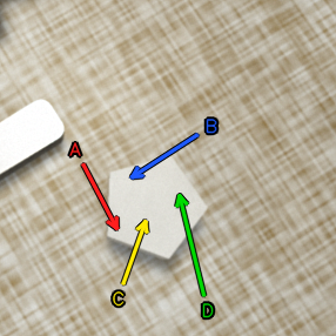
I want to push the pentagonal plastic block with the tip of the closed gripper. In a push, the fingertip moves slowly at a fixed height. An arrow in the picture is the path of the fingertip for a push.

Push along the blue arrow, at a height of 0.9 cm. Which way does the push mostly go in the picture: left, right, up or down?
left

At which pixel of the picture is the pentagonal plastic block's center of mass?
(150, 208)

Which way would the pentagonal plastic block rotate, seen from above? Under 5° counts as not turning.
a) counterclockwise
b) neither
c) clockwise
a
